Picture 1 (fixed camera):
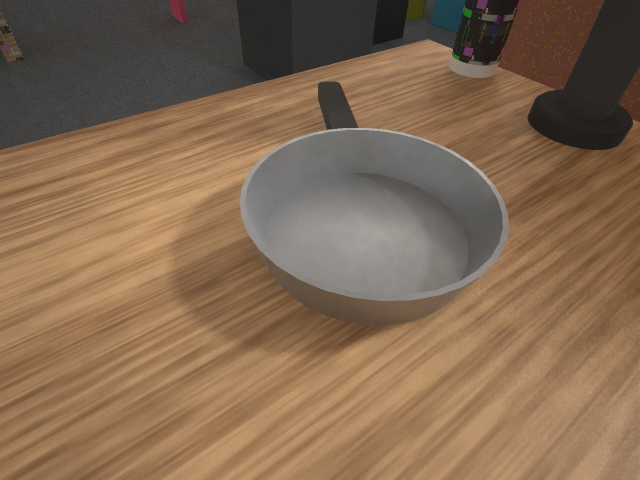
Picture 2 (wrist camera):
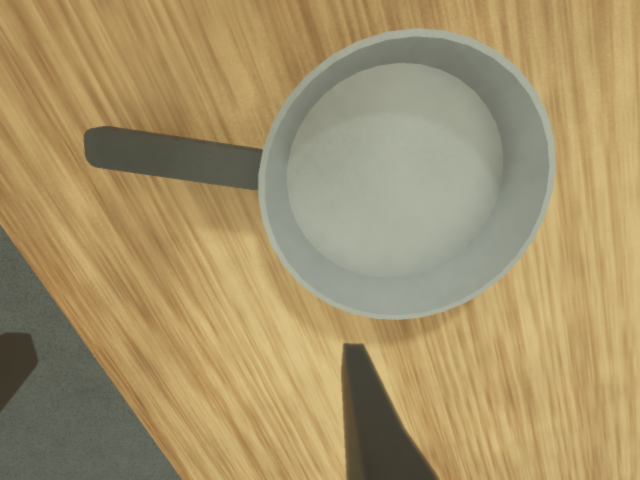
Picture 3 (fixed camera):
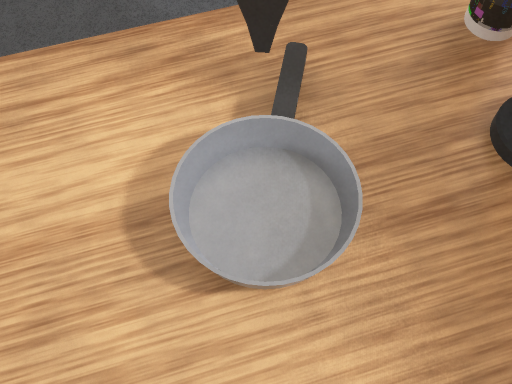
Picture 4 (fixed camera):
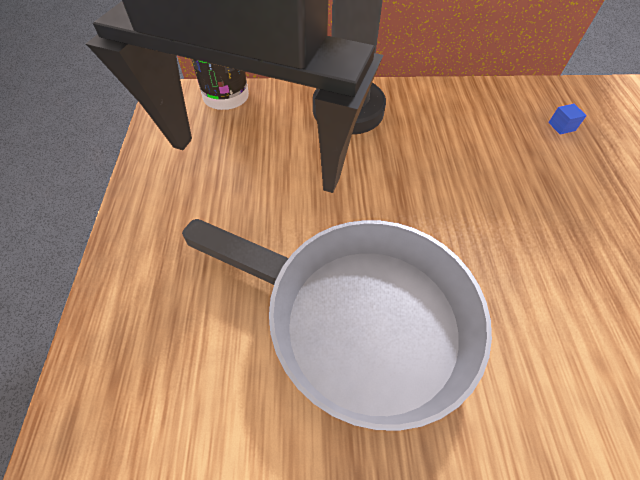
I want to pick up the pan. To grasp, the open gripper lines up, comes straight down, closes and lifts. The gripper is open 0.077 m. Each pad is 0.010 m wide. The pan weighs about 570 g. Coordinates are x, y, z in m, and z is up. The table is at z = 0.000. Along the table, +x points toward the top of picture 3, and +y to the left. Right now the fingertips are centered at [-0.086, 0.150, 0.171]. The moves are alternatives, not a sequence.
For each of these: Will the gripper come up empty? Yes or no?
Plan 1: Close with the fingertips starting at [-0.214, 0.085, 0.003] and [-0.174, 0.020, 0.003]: Yes
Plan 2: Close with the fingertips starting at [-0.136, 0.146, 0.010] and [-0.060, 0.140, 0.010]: Yes
